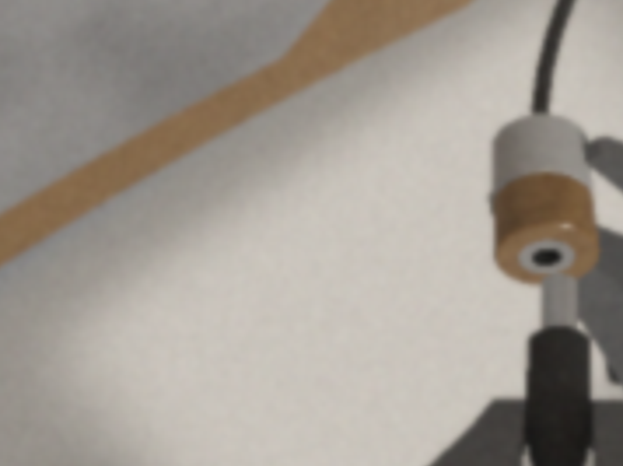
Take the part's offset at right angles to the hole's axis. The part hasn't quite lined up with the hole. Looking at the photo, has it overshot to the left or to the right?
It has overshot to the right.
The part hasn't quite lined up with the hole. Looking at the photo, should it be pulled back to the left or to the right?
It should be pulled back to the left.
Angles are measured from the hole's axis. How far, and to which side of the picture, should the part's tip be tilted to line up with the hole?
3° to the left
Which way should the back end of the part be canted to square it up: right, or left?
It should be canted right.
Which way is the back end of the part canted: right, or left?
It's canted left.
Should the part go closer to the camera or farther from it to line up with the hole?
Farther
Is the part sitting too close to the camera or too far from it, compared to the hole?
Too close
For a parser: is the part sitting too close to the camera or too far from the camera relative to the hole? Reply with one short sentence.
It is too close to the camera.
